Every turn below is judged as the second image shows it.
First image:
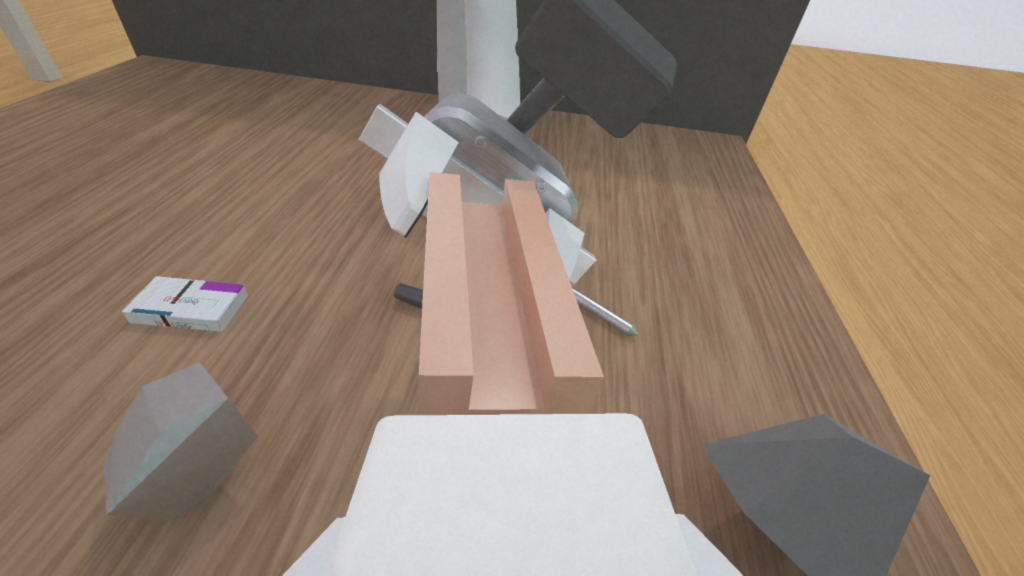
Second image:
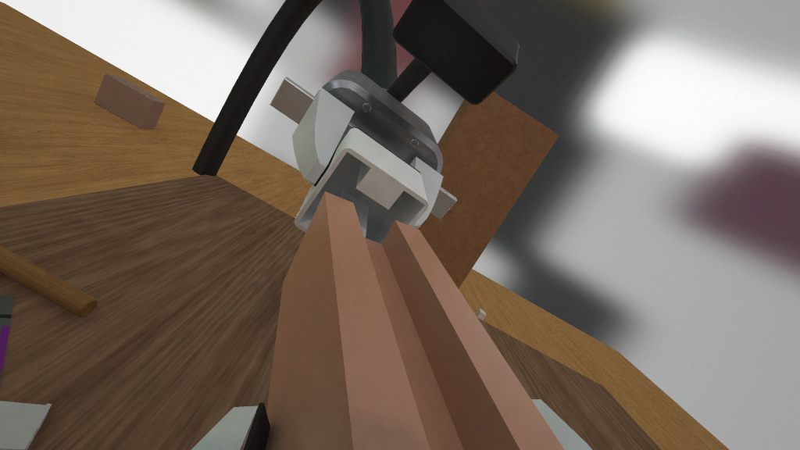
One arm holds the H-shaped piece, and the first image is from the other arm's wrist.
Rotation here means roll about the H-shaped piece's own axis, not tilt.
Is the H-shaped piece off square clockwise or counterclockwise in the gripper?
clockwise

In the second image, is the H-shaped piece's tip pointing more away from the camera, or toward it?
away
